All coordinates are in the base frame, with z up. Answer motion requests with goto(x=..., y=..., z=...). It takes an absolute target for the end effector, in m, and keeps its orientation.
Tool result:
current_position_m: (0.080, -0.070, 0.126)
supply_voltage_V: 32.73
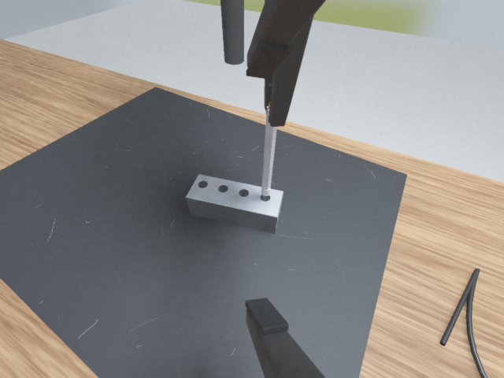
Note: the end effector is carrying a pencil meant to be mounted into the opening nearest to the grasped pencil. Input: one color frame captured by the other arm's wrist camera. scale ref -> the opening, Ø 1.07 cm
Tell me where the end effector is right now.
(0.080, -0.070, 0.126)
